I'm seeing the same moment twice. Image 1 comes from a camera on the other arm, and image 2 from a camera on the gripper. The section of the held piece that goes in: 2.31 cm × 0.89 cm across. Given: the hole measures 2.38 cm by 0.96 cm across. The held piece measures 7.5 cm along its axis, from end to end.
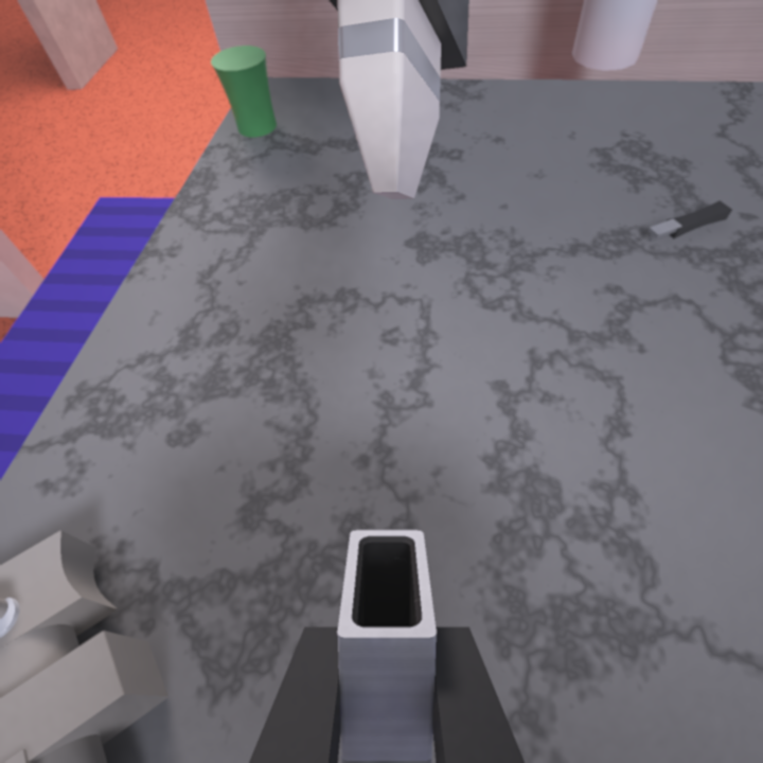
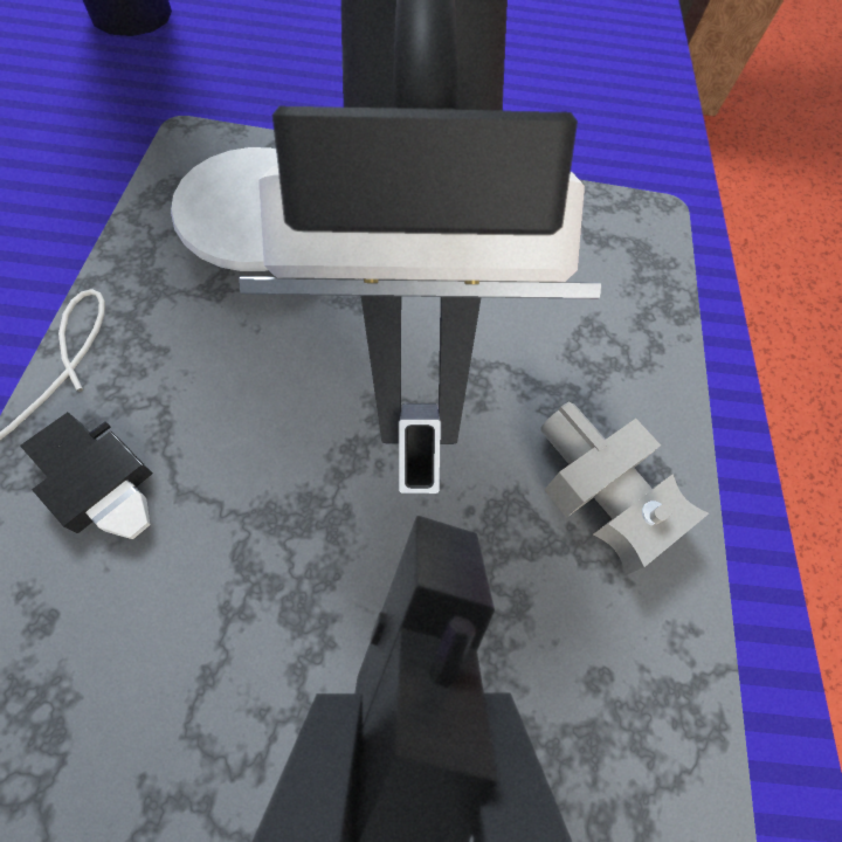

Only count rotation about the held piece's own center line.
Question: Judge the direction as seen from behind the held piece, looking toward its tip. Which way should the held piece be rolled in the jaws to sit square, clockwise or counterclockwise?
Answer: Counterclockwise

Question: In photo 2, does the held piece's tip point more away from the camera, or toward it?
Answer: Away
